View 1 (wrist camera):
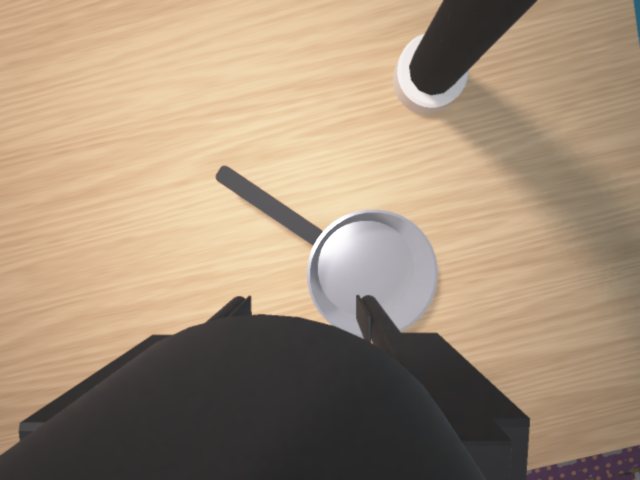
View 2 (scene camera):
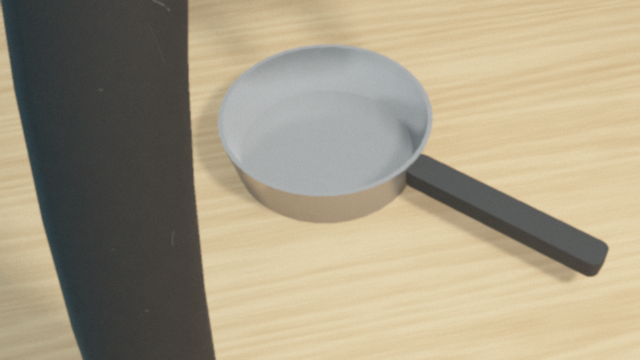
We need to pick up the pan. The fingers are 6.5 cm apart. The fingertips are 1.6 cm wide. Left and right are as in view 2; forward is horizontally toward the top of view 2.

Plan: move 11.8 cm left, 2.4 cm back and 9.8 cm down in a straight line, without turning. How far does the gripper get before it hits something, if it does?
All the way
